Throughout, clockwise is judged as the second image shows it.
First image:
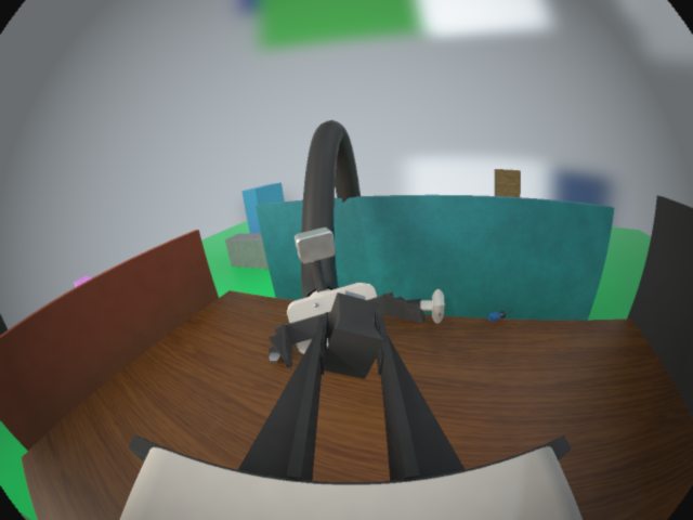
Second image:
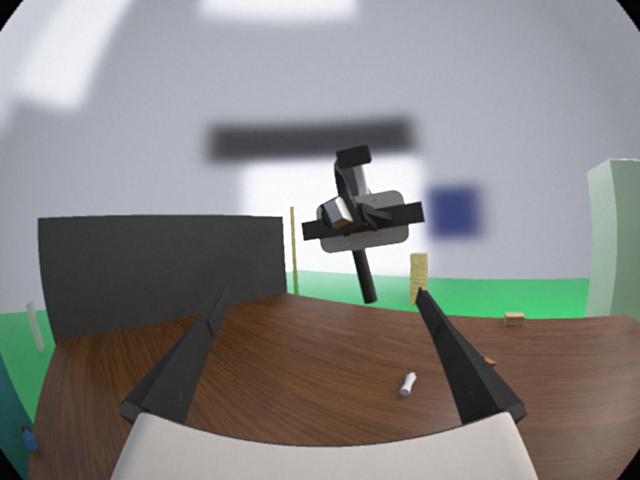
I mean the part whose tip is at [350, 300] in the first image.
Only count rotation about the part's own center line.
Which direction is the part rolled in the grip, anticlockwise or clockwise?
anticlockwise
